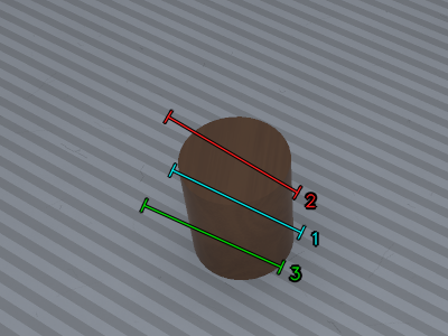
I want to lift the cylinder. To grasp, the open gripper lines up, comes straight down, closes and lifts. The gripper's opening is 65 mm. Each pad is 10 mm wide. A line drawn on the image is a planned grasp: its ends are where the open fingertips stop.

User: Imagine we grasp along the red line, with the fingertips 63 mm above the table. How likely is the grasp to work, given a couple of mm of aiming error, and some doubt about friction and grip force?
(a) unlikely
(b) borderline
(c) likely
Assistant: a
